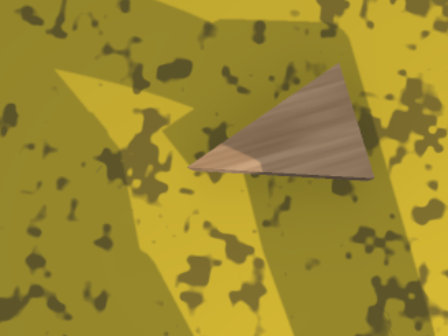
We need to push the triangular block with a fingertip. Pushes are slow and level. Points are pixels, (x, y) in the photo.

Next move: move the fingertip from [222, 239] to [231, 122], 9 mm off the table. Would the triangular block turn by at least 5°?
Yes
